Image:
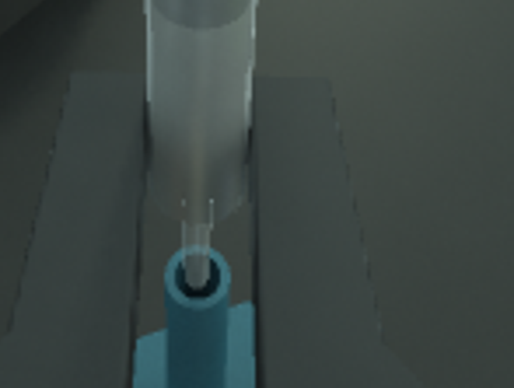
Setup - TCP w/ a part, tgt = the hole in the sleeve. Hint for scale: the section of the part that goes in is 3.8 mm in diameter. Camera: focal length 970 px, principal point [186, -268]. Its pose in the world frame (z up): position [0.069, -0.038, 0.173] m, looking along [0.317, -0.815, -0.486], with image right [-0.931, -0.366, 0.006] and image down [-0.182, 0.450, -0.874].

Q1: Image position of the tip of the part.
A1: [196, 277]
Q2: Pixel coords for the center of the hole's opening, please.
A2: [197, 276]
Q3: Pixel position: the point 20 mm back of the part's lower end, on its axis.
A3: [197, 178]
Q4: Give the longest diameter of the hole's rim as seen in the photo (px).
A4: 47
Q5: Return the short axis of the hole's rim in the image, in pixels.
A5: 45
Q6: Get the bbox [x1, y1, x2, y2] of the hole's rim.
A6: [174, 253, 220, 299]
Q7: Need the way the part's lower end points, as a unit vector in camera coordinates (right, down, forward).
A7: [-0.01, 0.87, 0.49]
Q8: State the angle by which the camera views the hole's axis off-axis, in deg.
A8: 32
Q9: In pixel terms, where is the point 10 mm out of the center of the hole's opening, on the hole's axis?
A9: [198, 229]
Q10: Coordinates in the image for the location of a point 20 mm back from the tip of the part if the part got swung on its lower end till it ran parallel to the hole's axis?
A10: [197, 178]
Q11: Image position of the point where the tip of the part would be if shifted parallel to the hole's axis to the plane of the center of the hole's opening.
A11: [195, 285]
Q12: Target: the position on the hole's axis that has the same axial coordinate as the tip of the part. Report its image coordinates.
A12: [197, 268]
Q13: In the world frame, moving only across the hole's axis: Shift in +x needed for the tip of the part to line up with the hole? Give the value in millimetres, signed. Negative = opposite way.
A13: 0.2
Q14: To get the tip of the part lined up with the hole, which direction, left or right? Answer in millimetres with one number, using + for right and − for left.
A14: 0.2
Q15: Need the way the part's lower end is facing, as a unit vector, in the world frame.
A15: [0.00, 0.00, -1.00]
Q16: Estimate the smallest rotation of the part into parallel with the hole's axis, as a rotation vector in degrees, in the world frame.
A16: [0, 0, 0]
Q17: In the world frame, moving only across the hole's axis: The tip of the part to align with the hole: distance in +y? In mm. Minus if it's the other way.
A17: -1.3
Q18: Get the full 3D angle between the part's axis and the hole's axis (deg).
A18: 0
